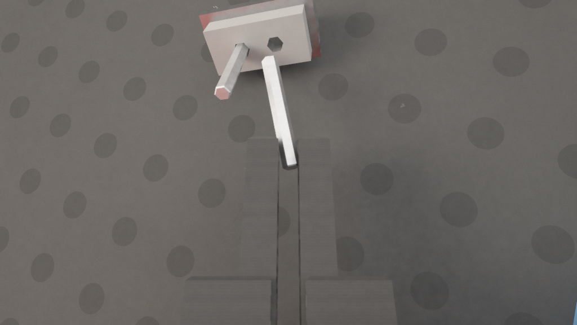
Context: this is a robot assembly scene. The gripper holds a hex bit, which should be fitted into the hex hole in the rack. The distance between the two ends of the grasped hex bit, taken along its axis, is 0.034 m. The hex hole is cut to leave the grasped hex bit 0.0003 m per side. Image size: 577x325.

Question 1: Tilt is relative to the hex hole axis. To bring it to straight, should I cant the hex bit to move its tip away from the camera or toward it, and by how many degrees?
Tip away from the camera, 27°
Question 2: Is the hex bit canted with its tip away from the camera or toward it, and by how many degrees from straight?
Tip toward the camera, 27°
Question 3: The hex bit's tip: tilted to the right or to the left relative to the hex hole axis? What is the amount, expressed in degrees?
Left, 24 deg
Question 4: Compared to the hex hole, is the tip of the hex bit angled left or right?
Left.
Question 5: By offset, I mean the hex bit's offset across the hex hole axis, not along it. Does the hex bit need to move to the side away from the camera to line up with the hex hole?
Yes
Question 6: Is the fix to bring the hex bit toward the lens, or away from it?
Away from the lens, 0.8 mm.
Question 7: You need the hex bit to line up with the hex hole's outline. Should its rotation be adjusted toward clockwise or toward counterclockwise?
It should be adjusted toward counterclockwise.
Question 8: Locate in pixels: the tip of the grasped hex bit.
[269, 59]
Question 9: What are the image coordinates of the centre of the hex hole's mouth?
[275, 44]
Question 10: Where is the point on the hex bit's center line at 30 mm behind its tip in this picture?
[289, 155]
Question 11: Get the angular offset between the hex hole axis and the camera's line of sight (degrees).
24 deg
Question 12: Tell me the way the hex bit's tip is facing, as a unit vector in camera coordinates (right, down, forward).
[-0.19, -0.93, 0.30]
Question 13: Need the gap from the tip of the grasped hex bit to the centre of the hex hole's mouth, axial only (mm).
13.1 mm
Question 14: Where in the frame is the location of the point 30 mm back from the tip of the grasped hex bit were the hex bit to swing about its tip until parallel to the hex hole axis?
[252, 116]
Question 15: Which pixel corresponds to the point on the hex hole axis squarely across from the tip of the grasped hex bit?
[270, 62]
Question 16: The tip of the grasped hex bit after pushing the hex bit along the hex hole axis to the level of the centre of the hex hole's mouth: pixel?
[274, 41]
